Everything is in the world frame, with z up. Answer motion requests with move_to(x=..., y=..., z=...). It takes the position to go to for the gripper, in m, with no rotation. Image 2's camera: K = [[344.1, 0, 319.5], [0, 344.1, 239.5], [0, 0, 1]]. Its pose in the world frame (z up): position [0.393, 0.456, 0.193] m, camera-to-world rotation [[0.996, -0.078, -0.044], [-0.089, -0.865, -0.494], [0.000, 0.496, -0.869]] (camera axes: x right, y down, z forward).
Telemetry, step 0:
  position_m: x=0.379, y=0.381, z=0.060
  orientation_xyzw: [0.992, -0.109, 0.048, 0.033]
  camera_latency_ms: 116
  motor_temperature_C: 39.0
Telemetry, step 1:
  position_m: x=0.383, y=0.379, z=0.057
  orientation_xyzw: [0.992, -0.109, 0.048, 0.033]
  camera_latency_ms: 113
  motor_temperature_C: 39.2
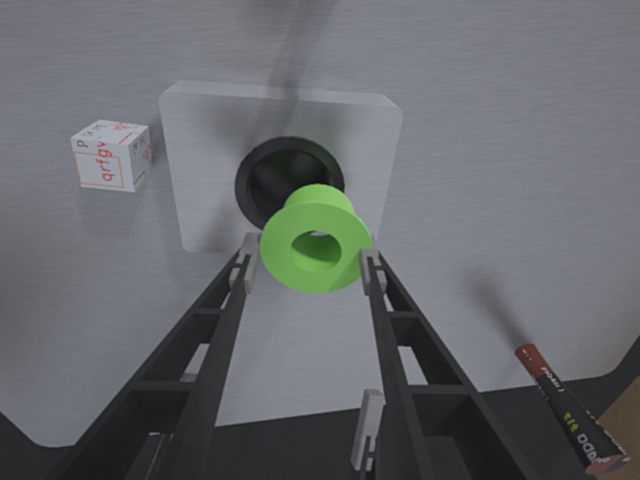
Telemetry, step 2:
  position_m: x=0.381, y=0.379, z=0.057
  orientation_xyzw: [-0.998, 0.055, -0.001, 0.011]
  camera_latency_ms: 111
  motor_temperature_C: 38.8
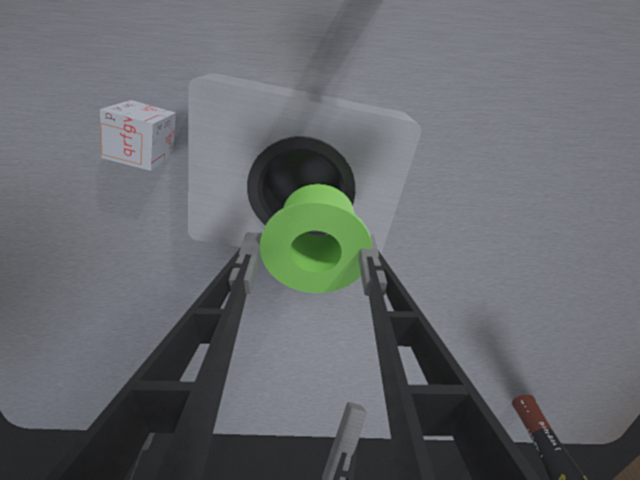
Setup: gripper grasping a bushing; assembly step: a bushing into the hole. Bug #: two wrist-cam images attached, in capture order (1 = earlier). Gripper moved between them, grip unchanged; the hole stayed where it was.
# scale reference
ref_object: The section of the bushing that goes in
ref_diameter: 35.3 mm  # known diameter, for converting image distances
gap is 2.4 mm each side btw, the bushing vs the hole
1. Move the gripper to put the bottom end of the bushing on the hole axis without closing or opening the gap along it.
move_to(x=0.373, y=0.389, z=0.057)
